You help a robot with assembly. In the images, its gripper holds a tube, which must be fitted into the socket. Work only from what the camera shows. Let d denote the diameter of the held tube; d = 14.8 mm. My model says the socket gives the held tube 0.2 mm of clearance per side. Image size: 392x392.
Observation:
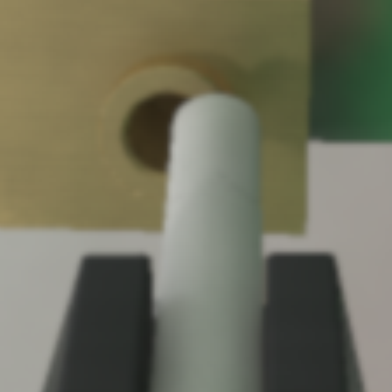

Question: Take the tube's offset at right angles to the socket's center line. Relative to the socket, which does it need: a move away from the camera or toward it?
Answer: away

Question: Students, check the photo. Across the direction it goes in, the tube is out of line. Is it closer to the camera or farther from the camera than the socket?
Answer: Closer

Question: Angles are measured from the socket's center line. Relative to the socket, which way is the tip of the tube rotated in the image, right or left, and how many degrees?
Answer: Left, 7 degrees

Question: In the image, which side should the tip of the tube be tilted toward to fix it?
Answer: Right

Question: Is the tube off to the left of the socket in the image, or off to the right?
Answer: It's off to the right.

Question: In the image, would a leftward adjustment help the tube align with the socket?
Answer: Yes

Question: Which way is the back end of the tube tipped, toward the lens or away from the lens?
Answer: Away from the lens
